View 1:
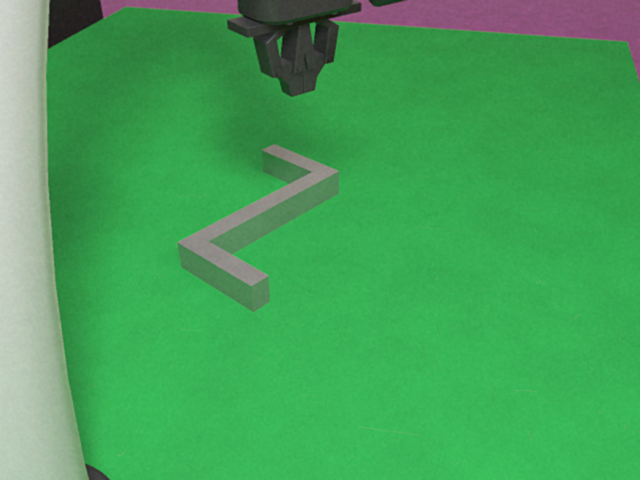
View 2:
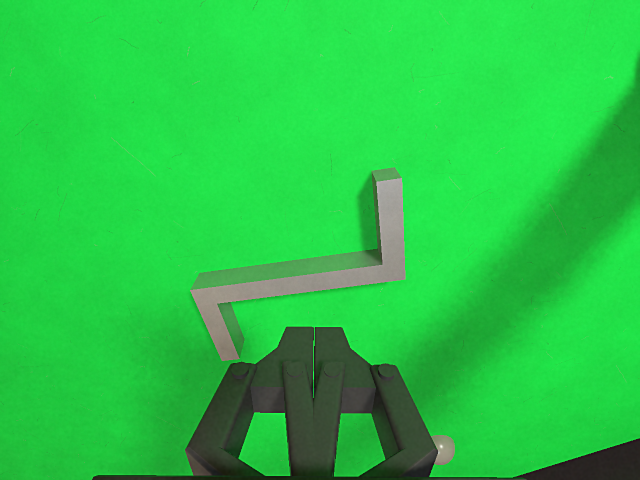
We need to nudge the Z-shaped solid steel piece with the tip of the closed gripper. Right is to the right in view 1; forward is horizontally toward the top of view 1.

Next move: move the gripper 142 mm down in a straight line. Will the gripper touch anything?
No
